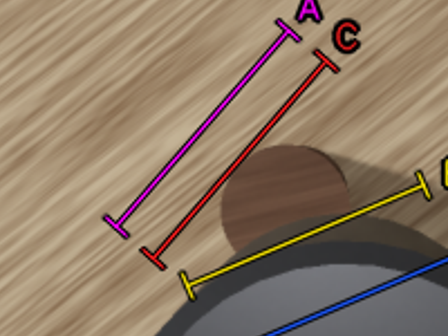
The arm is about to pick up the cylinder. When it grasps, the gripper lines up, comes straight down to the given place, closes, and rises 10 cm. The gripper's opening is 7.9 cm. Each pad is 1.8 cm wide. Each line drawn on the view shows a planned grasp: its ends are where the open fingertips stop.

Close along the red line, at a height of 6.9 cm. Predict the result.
It slips out as the fingers close.
